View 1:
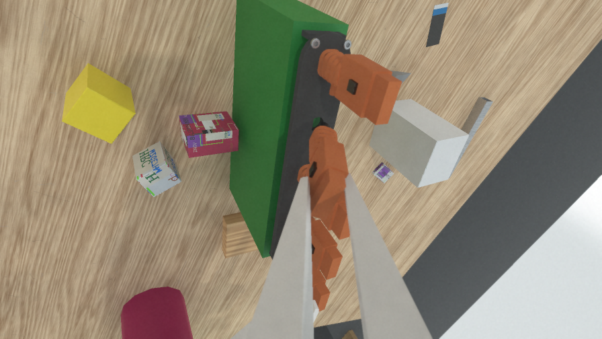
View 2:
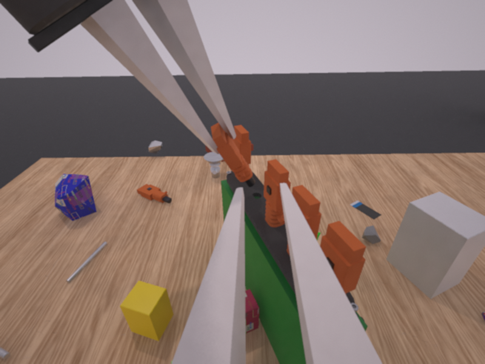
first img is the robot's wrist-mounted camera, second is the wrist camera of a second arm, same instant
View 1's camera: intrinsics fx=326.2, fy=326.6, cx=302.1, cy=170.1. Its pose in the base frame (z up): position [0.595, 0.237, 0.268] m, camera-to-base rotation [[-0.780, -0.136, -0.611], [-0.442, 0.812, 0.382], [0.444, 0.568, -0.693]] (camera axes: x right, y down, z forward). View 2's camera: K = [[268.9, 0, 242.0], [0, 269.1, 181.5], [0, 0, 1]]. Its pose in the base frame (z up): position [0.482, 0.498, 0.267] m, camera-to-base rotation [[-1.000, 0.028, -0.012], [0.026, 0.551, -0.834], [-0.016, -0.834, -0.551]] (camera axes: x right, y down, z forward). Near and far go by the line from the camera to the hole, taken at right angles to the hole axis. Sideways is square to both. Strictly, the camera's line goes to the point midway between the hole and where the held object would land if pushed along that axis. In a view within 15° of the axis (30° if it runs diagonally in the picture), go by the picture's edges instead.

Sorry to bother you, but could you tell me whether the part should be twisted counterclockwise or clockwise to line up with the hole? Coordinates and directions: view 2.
Counterclockwise

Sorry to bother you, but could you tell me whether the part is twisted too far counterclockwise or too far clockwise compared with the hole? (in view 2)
Clockwise

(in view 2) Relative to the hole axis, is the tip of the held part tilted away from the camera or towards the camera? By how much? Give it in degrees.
12° away

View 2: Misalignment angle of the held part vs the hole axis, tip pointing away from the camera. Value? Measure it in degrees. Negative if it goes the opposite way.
12

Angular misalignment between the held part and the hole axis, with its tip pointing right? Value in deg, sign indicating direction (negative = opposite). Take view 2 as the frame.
25

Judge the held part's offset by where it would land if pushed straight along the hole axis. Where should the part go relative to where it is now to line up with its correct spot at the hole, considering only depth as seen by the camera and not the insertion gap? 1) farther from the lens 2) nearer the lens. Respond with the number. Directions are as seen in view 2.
2

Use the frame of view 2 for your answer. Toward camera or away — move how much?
2 mm toward the camera.
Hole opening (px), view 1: [316, 124]
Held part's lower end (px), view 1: [322, 128]
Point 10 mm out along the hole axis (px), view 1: [324, 131]
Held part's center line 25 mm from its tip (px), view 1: [323, 150]
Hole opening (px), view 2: [256, 195]
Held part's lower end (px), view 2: [250, 183]
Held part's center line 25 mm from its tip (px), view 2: [239, 165]
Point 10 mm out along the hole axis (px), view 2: [256, 187]
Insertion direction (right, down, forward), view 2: [0.02, 0.83, 0.55]
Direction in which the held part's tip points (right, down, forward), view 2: [0.44, 0.64, 0.63]
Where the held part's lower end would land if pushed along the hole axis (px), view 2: [250, 194]
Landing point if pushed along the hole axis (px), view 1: [312, 118]

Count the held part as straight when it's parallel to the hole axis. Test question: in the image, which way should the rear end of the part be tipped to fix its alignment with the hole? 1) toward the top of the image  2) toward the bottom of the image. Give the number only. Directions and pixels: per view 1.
1

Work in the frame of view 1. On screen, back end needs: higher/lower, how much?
Higher, 18°
